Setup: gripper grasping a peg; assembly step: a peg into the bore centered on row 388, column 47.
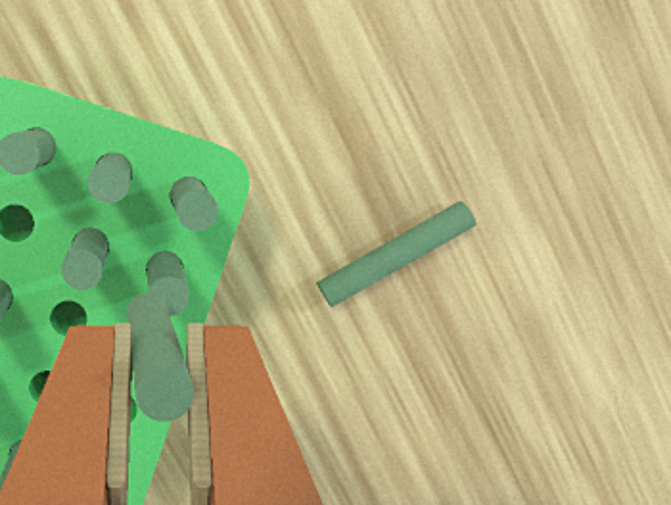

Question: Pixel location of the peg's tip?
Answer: (147, 313)
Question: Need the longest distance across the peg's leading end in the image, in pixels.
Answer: 42 px
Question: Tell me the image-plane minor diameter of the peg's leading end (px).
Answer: 40 px
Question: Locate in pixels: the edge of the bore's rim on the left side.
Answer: (29, 384)
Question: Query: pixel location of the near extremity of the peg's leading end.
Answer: (151, 293)
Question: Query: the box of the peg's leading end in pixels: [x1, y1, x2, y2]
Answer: [126, 293, 168, 333]
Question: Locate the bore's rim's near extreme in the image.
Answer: (50, 371)
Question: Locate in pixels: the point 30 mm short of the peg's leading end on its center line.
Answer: (161, 376)
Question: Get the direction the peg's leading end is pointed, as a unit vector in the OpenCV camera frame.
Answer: [-0.07, -0.20, 0.98]
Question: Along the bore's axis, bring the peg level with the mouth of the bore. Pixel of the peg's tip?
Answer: (146, 278)
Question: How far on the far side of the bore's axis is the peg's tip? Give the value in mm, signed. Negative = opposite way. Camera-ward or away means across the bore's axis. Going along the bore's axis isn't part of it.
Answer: -25.1
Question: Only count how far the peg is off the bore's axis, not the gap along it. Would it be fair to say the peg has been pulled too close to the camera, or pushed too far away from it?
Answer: pulled
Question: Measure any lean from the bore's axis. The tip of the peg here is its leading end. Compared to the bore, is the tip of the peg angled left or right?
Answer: Left.
